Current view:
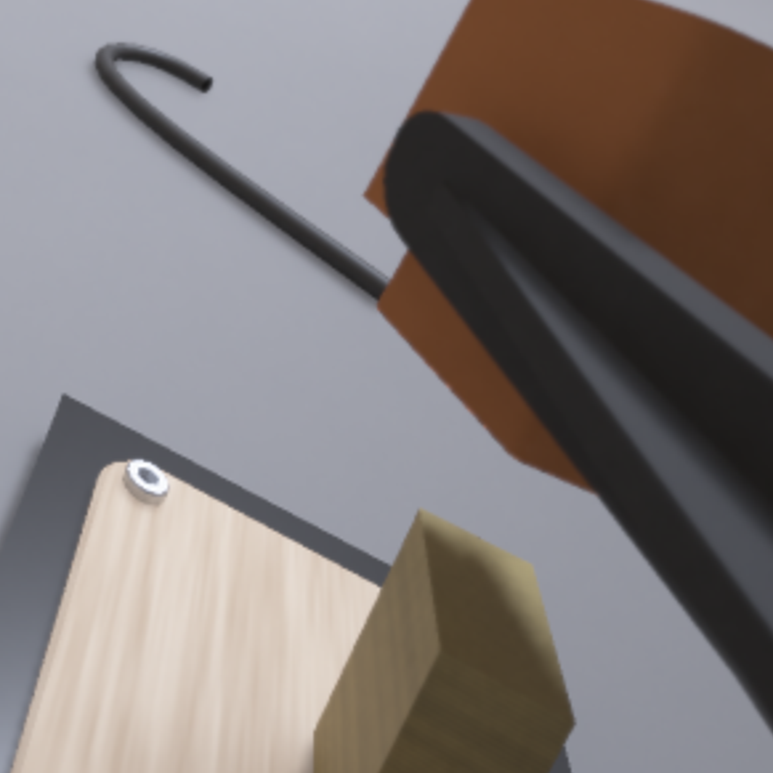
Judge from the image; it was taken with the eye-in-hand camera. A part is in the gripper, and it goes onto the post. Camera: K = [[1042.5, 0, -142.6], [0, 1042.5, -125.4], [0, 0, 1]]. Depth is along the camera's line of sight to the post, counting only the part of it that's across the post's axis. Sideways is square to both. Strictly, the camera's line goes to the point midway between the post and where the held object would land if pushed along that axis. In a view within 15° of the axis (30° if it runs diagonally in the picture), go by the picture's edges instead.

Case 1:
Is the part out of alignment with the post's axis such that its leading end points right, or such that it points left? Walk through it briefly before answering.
Leading end at (505, 404)
30 mm back along its center line: (679, 105)
If it were straight, that would be at (652, 100)
The difference has a component of 25.1 px right
At about 15.44 px/mm, that's 25.1 / 15.44 = 1.6 mm
Its top leans asin(1.6 / 30) = 3° that way, so its leading end points left
Answer: Left
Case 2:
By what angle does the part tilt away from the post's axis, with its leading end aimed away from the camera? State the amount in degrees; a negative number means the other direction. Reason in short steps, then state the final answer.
If it were straight, the part would be seen about 65° from end-on
It's seen about 76° from end-on
Its top leans 76 - 65 = 11° farther from the camera, so its leading end points closer to the camera
Answer: -11
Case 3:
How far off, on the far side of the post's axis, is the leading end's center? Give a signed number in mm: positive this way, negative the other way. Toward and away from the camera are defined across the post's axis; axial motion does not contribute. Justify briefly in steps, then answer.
Leading end at (505, 404), post at (489, 603)
Gap along the axis ≈ 15.9 mm
Pushed straight on, it lands at (435, 548)
Its miss has a component of 13.1 px farther from the camera
Scale that way ≈ 6.1 px/mm
Offset = 13.1 / 6.1 = 2.1 mm
Answer: 2.1
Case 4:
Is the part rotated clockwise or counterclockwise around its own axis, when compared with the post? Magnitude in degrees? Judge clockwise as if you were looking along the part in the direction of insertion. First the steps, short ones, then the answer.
Across its leading end, its midline runs from (432, 373) to (577, 436)
Matched to the post, that would run from (421, 356) to (594, 455)
So it's rolled about 23° counterclockwise
Answer: 23° counterclockwise
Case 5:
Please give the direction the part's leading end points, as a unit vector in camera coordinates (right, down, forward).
[-0.41, 0.90, 0.12]
